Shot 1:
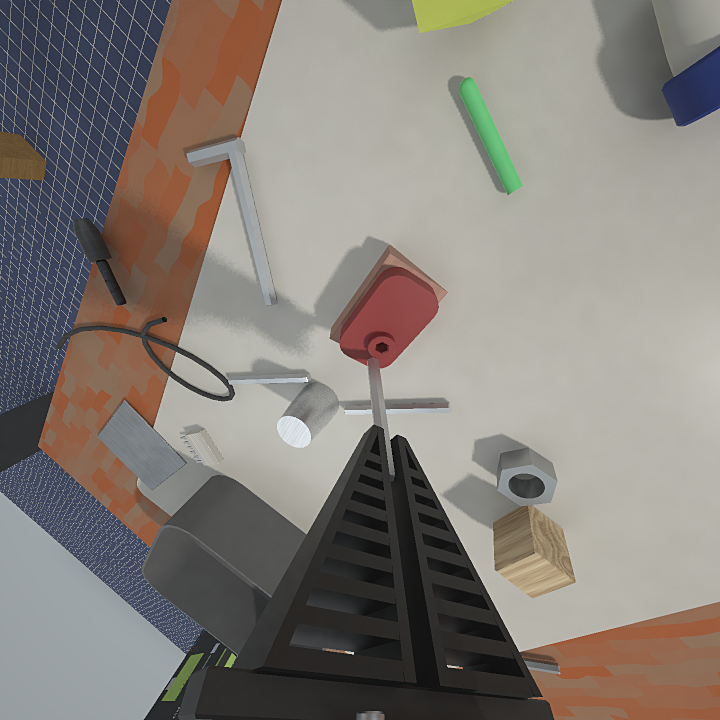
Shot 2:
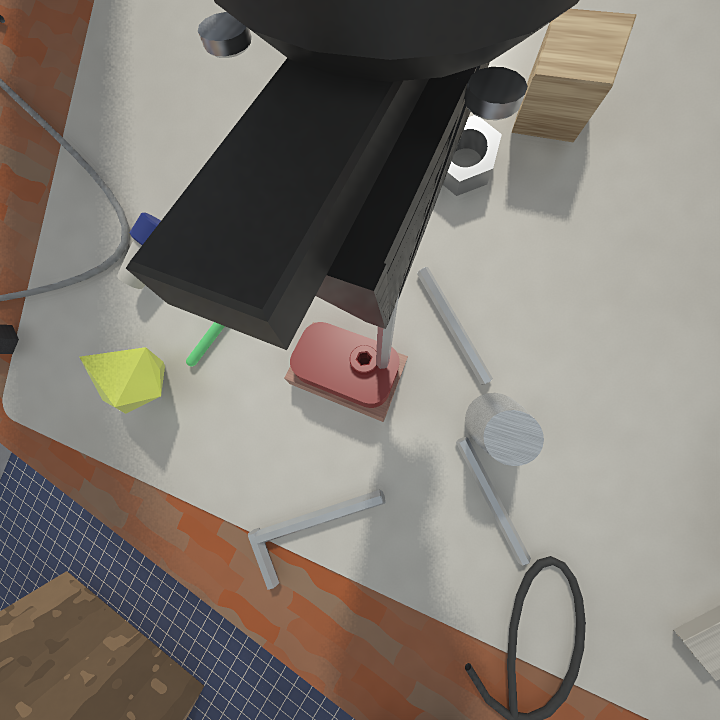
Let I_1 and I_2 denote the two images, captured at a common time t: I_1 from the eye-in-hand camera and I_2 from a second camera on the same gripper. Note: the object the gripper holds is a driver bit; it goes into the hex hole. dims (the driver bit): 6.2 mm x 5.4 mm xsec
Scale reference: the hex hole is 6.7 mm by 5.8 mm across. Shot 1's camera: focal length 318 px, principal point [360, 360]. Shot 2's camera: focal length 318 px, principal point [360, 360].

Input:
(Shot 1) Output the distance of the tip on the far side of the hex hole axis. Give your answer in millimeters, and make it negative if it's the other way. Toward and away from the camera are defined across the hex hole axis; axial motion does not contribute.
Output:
7
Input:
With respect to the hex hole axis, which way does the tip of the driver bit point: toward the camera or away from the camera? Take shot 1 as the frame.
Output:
Toward
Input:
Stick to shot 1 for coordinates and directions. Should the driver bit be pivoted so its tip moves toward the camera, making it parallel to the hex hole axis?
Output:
No
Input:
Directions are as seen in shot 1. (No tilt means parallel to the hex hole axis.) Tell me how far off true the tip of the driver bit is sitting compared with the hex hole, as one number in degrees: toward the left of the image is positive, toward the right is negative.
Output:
3.0°
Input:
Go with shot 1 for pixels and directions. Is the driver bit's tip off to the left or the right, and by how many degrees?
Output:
The left, 3.0°
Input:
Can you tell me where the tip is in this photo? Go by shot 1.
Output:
[372, 361]
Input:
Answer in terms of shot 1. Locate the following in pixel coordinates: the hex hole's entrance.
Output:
[381, 348]
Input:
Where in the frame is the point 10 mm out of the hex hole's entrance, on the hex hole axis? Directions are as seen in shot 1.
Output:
[382, 361]
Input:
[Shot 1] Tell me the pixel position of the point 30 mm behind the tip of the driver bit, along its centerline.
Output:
[378, 407]
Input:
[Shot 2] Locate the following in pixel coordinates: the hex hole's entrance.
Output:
[364, 358]
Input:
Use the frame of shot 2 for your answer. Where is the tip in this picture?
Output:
[382, 363]
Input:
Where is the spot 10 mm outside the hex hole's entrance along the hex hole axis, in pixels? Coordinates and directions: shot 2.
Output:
[363, 350]
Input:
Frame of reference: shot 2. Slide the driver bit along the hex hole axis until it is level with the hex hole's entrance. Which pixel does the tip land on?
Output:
[382, 363]
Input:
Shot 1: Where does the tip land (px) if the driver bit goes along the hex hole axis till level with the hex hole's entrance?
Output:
[372, 360]
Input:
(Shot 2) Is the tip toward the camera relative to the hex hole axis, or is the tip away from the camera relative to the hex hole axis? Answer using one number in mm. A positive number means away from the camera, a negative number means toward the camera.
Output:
-3
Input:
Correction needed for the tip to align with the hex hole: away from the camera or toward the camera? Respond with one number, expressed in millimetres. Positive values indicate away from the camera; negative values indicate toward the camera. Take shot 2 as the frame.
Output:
3
